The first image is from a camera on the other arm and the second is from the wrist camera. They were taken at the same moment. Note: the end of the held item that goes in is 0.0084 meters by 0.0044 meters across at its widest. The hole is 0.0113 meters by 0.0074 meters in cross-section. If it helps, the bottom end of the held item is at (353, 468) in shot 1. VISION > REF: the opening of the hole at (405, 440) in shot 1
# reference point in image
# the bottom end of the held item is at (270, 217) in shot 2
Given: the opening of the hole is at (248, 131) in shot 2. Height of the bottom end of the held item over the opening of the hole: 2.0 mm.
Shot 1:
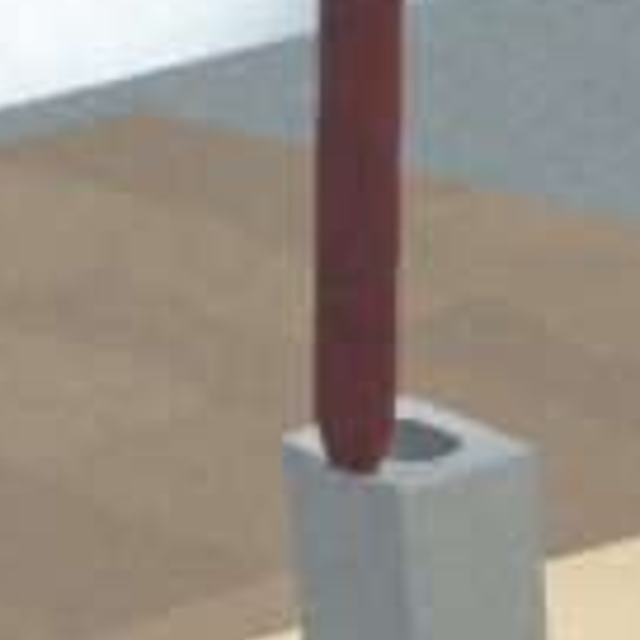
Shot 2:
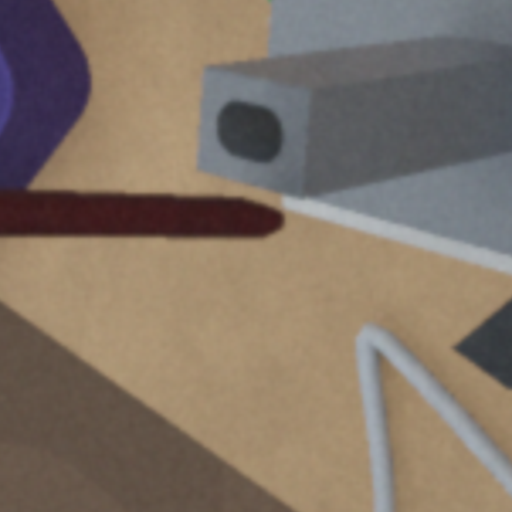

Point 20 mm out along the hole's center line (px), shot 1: (385, 215)
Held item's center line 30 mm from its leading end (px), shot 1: (358, 98)
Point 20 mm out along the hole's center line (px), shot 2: (136, 151)
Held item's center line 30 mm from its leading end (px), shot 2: (89, 213)
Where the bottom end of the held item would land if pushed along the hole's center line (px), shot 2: (281, 215)
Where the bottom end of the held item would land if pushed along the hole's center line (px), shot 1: (355, 491)

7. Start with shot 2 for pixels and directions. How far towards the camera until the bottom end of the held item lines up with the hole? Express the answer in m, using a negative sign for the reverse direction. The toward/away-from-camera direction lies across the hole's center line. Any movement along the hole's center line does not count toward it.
-0.0025

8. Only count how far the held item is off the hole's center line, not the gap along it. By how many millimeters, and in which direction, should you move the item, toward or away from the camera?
2.5 mm away from the camera

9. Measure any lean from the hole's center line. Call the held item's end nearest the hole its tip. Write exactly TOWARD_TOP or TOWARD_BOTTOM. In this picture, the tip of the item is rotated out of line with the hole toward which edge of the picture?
TOWARD_BOTTOM

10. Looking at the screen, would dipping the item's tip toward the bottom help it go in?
No

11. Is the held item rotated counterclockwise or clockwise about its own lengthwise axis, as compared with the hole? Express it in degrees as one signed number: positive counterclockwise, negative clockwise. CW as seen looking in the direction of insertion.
1

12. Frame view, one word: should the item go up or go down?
up
